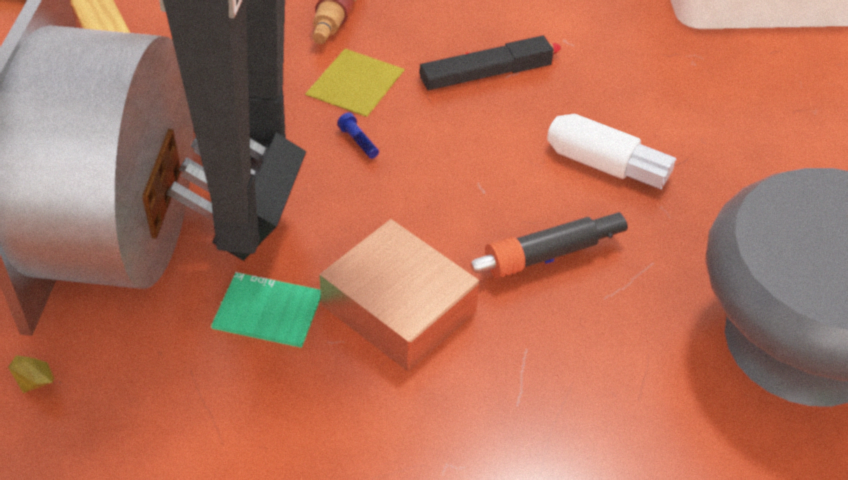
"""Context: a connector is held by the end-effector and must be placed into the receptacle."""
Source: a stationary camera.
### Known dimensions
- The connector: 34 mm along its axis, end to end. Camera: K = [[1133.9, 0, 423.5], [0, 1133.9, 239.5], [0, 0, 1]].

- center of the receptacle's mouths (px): [165, 183]
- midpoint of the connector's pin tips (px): [189, 154]
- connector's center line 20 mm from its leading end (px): [240, 184]
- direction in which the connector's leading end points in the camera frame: [-0.81, -0.50, -0.31]
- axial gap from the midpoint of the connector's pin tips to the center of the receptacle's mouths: 5.6 mm
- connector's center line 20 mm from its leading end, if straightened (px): [247, 160]
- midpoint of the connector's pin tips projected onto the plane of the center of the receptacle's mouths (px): [173, 152]

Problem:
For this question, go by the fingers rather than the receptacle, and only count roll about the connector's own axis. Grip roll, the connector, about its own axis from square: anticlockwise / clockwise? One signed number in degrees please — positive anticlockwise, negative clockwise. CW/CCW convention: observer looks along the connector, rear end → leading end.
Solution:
7.2

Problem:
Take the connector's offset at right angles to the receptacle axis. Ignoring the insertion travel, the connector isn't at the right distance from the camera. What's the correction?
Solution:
Bring it closer to the camera.

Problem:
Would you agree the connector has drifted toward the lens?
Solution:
No

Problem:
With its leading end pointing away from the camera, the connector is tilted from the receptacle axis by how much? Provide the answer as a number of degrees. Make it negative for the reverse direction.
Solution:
-22.1

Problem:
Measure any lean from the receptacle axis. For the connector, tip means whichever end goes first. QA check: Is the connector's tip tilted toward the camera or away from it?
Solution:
The tip is tilted 22.1° toward the camera.

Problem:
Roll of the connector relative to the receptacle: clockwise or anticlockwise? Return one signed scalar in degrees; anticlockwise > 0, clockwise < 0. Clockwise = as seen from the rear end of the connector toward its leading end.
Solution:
1.5

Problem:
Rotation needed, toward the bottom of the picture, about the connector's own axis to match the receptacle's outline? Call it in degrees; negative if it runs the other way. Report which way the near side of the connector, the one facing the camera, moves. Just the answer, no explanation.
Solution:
-1.5
